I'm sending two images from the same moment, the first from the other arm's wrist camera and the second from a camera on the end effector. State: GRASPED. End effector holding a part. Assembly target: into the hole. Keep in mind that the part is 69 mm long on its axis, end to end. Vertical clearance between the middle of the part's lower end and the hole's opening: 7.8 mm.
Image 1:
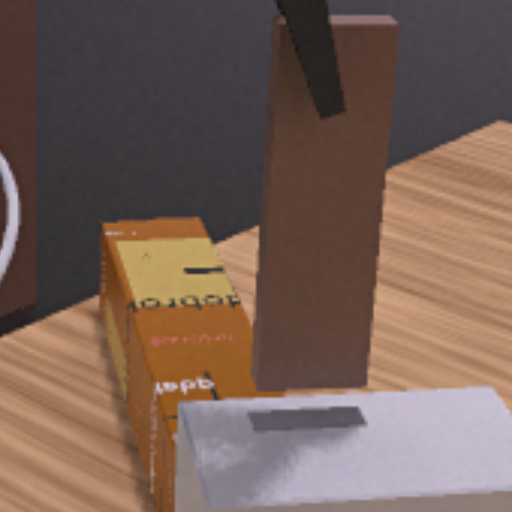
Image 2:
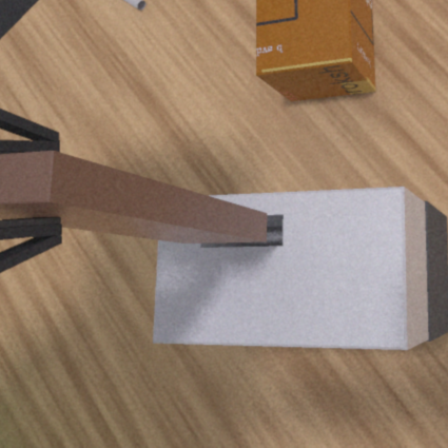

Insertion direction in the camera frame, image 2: [0.29, 0.18, 0.94]
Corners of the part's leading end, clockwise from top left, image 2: (185, 215), (267, 213), (266, 241), (184, 243)
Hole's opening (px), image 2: (241, 231)
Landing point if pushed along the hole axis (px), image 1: (305, 418)
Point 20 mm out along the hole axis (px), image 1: (313, 322)
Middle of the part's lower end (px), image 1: (308, 381)
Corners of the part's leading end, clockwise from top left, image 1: (250, 375), (357, 371), (366, 388), (257, 392)
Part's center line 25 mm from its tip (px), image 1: (317, 258)
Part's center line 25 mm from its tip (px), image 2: (167, 216)
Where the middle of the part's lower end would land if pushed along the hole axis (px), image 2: (240, 231)
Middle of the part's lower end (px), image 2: (225, 228)
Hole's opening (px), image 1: (307, 418)
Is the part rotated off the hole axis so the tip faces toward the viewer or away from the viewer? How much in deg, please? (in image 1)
0°
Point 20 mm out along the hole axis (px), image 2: (200, 223)
